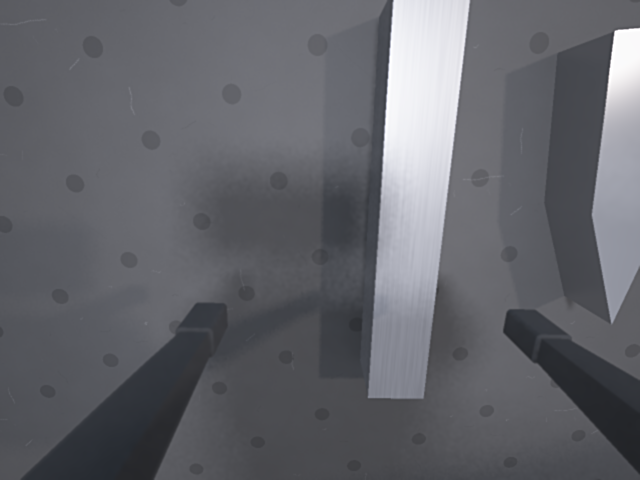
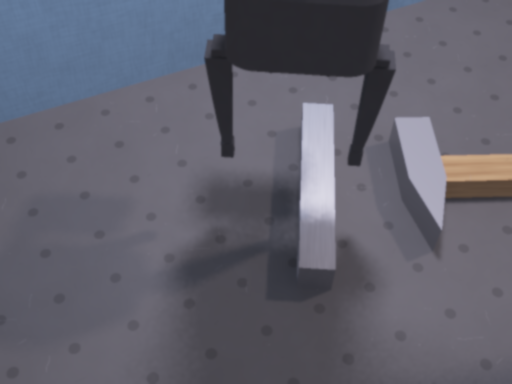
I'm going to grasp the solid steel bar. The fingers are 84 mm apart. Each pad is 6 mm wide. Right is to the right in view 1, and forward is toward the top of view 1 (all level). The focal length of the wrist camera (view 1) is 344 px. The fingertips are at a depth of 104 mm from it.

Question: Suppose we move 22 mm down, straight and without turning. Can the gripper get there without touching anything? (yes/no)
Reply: yes

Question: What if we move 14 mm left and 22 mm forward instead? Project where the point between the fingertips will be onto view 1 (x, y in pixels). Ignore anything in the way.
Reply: [322, 249]

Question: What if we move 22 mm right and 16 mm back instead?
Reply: [433, 362]
